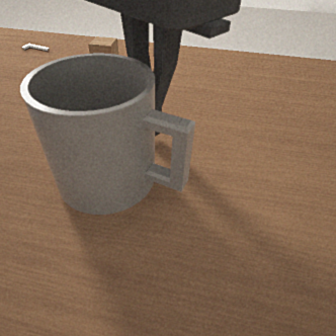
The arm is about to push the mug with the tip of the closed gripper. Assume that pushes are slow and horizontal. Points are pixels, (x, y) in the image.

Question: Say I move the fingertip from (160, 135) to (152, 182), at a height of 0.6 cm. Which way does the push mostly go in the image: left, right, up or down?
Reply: down

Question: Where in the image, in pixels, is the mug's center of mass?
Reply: (108, 143)

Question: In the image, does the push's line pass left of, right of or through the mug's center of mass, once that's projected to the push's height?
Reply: Right of it

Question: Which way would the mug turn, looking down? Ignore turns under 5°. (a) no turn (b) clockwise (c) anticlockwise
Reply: b
